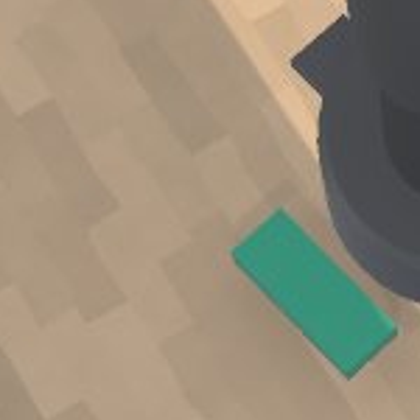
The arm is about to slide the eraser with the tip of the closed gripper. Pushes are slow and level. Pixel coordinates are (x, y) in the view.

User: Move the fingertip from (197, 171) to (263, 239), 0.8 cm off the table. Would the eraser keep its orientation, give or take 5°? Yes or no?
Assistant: Yes
